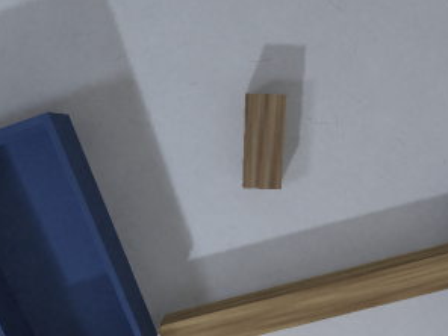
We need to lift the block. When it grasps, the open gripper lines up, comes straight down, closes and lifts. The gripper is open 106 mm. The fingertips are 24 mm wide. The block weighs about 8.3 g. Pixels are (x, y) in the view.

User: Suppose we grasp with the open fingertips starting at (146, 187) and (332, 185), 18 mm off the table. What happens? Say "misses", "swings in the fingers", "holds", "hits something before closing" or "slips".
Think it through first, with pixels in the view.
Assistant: Way in: clear.
Between the pads: nothing. They close 6 mm short of it.
Answer: misses
